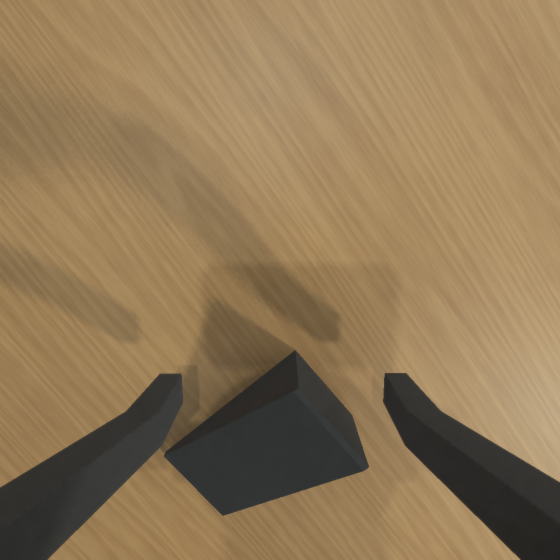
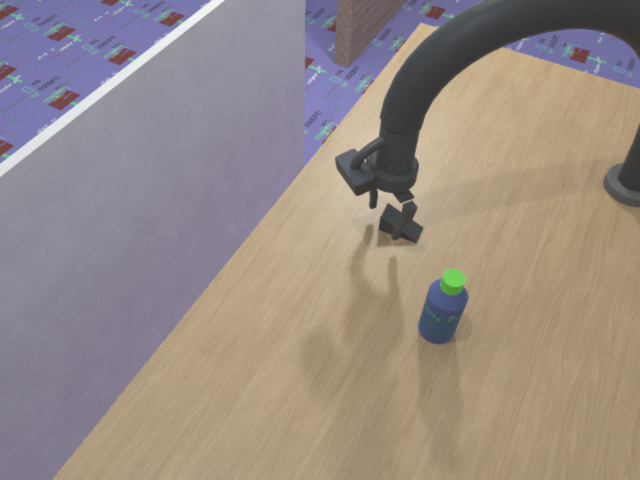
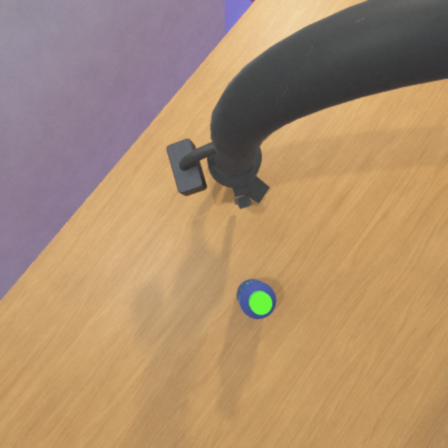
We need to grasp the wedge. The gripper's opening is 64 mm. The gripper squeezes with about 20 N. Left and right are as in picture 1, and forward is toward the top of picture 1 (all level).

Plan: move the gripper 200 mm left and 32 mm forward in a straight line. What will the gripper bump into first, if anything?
The wedge
